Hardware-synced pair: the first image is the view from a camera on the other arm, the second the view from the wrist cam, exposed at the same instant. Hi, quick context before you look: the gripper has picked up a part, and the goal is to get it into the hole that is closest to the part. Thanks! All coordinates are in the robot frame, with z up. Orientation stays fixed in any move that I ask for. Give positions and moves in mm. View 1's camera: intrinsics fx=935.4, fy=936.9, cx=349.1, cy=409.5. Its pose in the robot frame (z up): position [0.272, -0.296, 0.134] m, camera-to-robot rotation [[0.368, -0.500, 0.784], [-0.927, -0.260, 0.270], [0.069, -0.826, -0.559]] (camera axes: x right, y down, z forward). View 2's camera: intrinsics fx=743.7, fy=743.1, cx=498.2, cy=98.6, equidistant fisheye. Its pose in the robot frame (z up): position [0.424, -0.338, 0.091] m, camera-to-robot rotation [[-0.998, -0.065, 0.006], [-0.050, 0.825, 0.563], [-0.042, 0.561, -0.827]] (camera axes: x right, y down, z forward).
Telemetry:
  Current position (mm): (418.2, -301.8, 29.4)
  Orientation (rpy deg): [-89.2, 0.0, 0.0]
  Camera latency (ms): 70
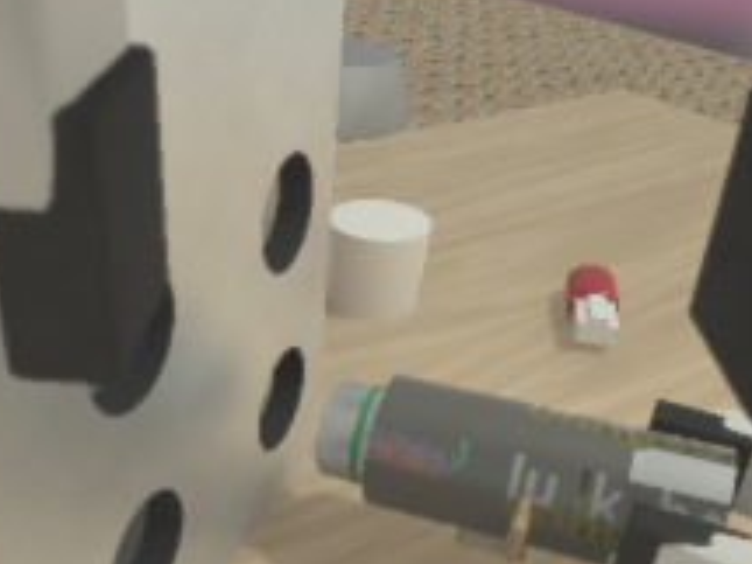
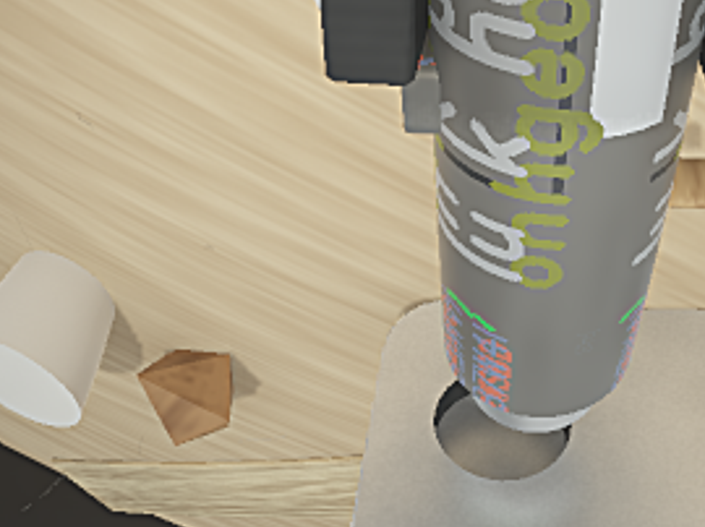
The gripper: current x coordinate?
418.2
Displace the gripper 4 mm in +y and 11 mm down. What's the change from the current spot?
(0.0, 4.0, -11.0)
